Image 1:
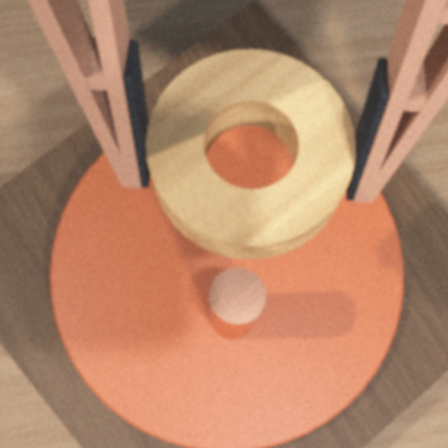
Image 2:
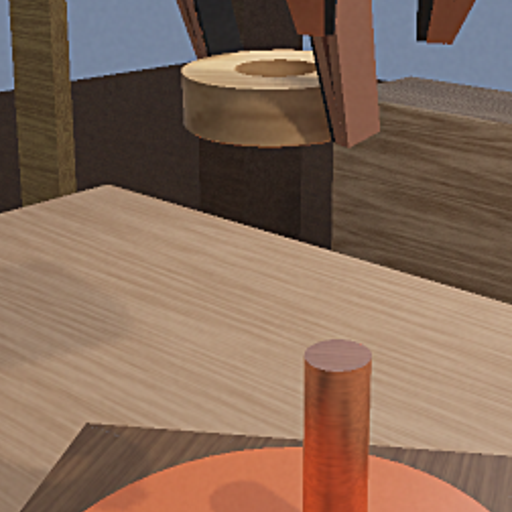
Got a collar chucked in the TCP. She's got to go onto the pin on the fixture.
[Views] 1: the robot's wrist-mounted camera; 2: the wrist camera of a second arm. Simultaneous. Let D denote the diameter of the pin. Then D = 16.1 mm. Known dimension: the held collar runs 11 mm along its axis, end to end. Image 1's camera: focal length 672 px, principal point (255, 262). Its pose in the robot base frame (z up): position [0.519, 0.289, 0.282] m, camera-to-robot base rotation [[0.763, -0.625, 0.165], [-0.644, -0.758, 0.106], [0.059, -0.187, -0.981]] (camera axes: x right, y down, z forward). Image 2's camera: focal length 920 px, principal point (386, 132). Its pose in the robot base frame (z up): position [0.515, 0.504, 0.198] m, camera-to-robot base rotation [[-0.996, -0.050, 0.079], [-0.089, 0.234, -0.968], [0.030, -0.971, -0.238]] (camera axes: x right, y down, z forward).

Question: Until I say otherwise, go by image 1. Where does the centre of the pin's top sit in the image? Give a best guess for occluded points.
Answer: (237, 295)
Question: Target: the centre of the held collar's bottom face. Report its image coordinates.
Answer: (249, 166)
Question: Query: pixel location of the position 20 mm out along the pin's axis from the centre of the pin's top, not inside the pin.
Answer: (240, 284)
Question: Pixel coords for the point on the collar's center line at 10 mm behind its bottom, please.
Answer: (251, 146)
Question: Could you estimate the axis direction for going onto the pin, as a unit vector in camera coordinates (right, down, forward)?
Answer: [-0.06, 0.19, 0.98]
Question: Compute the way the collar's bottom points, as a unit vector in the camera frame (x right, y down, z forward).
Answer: [-0.05, 0.23, 0.97]
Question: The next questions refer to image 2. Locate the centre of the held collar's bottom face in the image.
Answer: (278, 120)
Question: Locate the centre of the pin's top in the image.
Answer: (338, 354)
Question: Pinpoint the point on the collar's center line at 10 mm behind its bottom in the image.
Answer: (277, 73)
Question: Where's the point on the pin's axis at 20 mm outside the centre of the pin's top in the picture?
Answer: (339, 276)
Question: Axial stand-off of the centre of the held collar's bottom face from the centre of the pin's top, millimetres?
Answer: 59.7 mm
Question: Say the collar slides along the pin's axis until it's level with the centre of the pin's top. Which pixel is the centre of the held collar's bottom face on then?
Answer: (277, 379)
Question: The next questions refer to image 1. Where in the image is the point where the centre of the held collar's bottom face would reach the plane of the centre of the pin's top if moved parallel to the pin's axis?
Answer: (239, 234)
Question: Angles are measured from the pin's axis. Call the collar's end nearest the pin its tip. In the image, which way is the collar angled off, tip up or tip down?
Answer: Tip down
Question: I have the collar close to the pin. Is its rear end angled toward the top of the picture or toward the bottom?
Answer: Top
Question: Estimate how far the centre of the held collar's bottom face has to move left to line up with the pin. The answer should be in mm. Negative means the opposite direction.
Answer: 0.3
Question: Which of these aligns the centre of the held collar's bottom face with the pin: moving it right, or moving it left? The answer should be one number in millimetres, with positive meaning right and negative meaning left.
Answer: -0.3
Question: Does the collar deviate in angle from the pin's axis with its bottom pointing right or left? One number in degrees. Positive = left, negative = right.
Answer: -1
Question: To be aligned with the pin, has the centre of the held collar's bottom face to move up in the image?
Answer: no
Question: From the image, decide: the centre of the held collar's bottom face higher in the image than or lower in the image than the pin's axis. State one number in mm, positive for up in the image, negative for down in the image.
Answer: 17.8
